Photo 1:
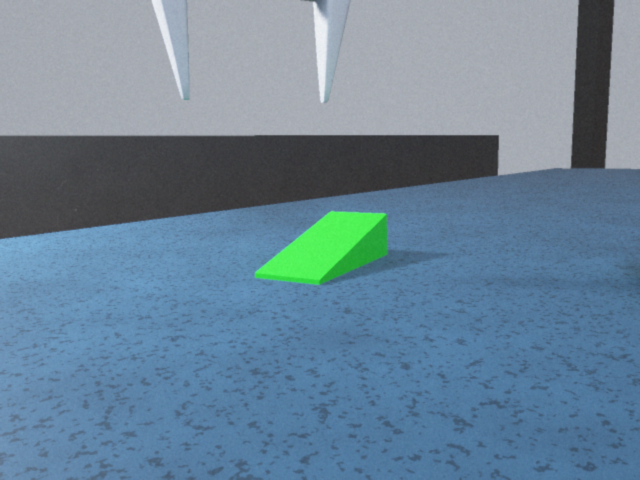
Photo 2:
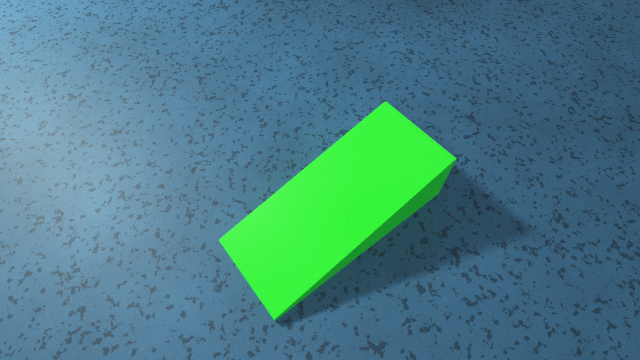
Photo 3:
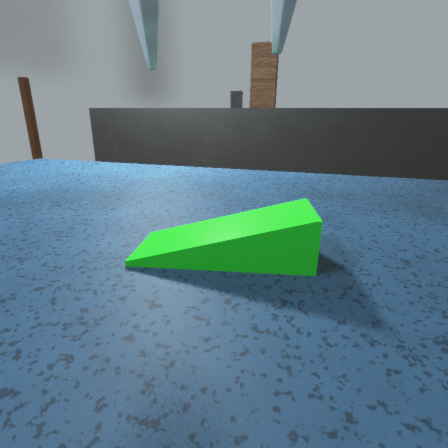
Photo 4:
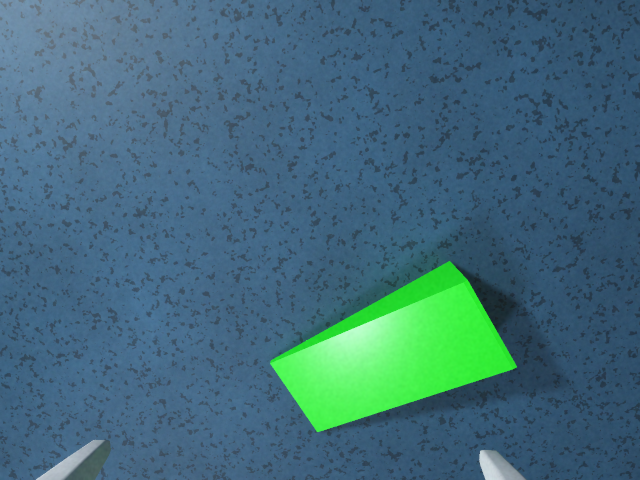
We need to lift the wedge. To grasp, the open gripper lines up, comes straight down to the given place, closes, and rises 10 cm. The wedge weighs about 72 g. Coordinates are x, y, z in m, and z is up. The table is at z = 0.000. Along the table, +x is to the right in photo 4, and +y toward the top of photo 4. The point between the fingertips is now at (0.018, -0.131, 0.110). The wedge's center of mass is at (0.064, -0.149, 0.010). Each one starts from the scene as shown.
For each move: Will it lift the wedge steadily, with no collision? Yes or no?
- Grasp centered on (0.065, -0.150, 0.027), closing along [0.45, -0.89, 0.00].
No
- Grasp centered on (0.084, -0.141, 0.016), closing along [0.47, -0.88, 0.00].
Yes
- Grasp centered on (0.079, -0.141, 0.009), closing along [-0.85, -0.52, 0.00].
No
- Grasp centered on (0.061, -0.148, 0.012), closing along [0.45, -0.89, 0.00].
Yes
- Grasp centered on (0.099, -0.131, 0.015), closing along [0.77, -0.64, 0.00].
No
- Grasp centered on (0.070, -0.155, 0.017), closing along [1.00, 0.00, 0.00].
No
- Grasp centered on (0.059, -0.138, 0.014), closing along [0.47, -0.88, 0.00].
Yes
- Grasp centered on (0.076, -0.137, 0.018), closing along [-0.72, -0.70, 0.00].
No
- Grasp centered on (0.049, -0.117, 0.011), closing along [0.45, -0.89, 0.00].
No
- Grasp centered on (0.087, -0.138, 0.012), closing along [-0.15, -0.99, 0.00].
No
